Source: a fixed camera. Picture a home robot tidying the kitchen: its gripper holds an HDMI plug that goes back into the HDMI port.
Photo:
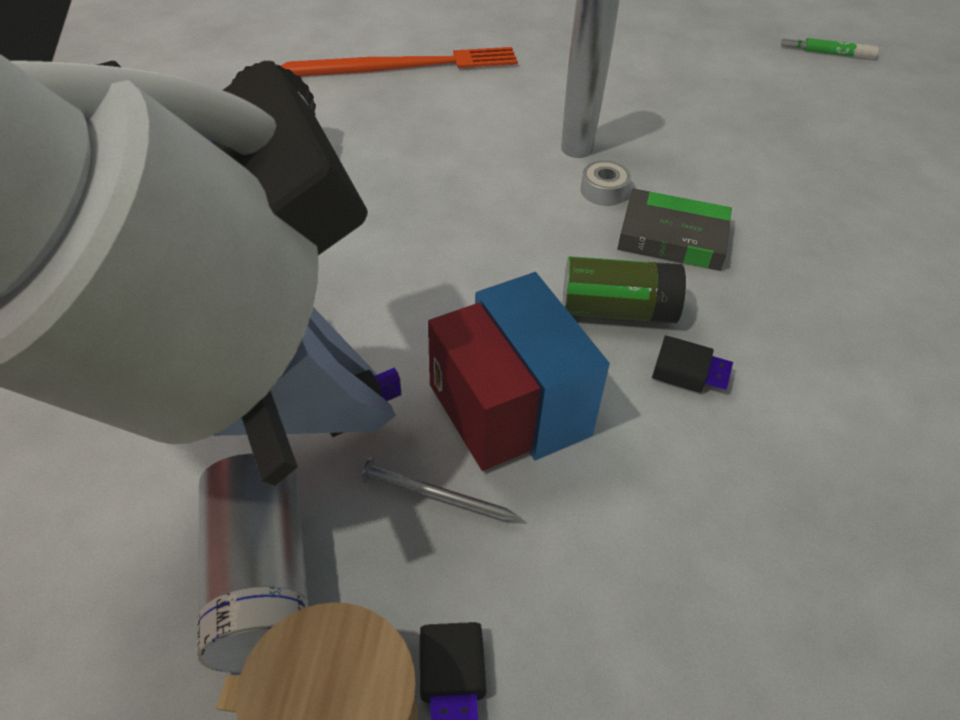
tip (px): [398, 382]
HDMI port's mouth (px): [438, 376]
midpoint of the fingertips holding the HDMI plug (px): [378, 402]
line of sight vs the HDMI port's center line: 75°
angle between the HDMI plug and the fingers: 56°
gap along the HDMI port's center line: 16 mm
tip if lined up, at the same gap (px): [399, 390]
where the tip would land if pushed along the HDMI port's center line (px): [437, 368]
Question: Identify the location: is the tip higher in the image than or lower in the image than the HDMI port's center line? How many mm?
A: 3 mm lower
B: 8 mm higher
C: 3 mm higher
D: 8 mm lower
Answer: C
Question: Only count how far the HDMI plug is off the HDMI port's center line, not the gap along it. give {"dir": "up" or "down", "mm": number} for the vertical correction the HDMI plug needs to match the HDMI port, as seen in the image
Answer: {"dir": "down", "mm": 3}
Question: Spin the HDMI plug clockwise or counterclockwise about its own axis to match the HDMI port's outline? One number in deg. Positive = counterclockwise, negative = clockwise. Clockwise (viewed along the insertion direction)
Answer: 0
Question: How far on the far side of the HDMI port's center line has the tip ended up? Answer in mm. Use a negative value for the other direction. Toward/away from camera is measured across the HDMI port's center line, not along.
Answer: -3
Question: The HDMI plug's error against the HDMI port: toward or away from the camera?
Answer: Toward
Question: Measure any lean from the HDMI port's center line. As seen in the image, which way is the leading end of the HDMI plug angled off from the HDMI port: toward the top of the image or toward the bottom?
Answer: top
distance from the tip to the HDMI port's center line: 4 mm
